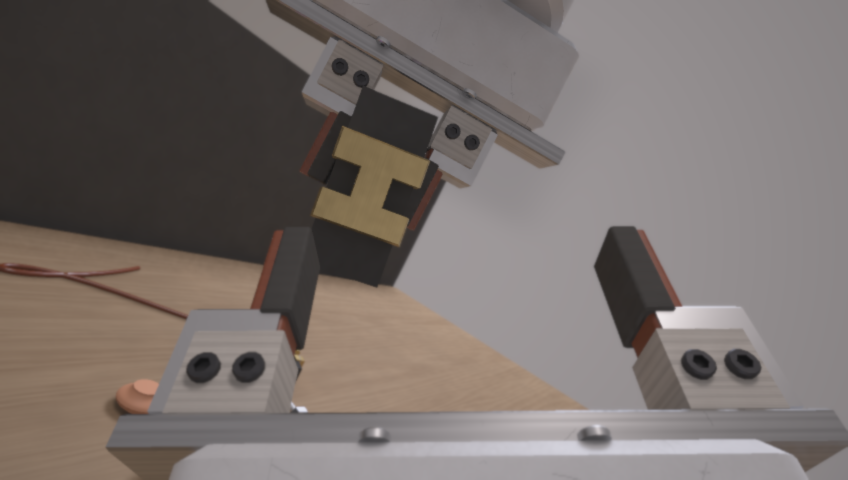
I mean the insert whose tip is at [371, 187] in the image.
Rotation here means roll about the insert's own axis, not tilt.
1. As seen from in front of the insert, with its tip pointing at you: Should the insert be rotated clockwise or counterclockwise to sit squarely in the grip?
clockwise
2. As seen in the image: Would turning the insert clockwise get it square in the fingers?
yes
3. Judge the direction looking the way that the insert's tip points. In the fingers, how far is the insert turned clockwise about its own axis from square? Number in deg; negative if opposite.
7.6
